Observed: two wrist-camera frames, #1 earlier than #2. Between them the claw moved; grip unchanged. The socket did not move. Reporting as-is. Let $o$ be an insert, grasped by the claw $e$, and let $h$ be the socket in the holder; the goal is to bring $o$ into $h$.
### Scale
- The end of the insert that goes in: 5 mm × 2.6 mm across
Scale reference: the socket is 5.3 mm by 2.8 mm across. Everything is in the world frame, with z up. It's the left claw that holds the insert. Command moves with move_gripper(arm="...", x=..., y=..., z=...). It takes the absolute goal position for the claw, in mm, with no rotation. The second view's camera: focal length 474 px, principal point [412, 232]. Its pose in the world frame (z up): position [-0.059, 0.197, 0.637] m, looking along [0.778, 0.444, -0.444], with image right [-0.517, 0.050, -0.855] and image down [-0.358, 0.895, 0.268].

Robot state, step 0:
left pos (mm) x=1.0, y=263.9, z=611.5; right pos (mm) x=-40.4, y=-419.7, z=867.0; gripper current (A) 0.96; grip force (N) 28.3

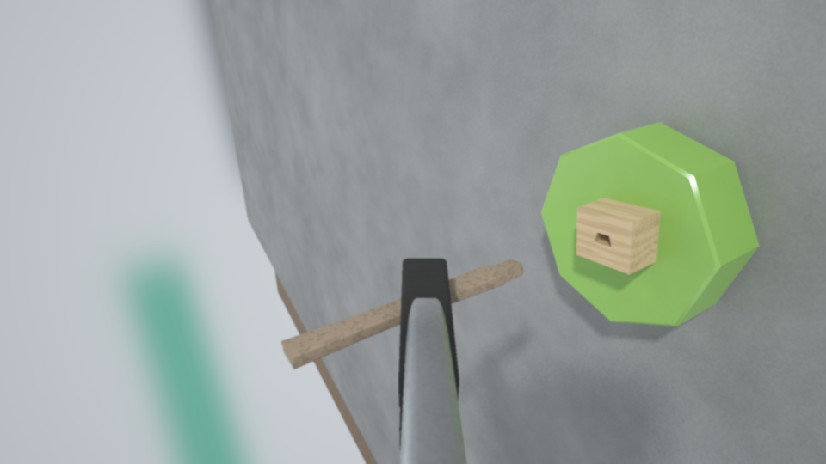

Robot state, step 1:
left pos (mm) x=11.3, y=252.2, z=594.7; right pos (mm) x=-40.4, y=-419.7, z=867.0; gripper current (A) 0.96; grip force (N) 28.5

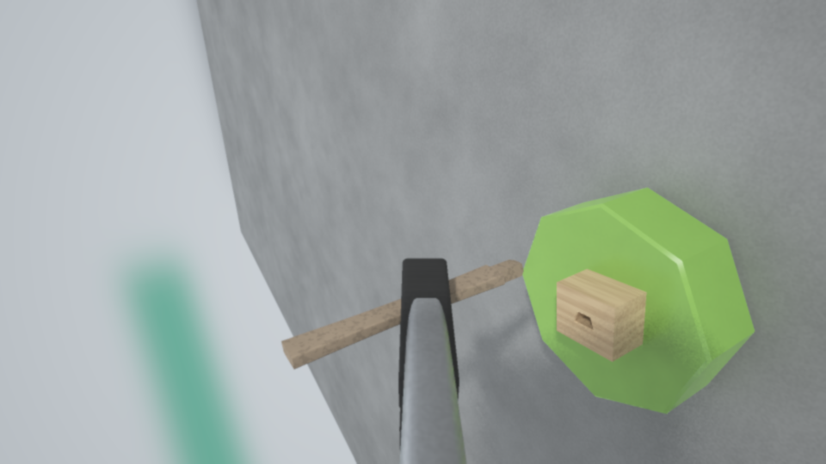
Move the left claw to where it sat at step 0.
move_gripper(arm="left", x=1.0, y=263.9, z=611.5)
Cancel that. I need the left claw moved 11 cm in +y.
move_gripper(arm="left", x=11.3, y=362.2, z=594.7)
